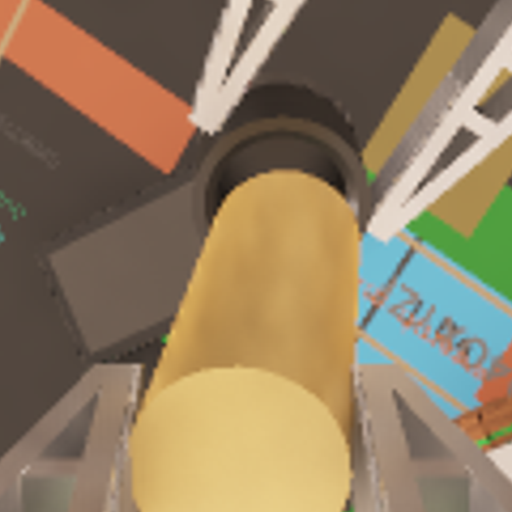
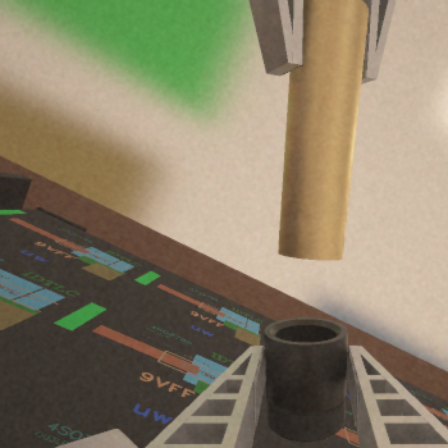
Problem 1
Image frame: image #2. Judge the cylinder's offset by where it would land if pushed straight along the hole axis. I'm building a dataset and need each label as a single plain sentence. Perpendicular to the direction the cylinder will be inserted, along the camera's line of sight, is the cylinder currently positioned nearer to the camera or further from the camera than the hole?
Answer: It is positioned nearer to the camera.
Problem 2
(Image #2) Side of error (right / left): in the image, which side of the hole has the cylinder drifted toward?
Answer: Right
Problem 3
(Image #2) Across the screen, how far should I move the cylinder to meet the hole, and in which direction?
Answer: 1.7 mm to the left
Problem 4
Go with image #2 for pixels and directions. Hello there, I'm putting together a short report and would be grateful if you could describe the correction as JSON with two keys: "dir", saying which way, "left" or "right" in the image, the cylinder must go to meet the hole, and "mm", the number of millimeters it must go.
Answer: {"dir": "left", "mm": 1.7}
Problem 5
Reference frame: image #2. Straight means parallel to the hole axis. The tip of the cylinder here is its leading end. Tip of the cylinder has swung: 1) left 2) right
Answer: 1
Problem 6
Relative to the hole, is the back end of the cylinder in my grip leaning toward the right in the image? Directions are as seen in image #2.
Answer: Yes
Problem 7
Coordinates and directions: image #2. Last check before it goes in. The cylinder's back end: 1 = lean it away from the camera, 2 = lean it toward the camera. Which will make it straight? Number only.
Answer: 2
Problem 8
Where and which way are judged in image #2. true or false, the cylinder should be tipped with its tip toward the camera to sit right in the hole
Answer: false
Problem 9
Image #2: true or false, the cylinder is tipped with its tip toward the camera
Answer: true
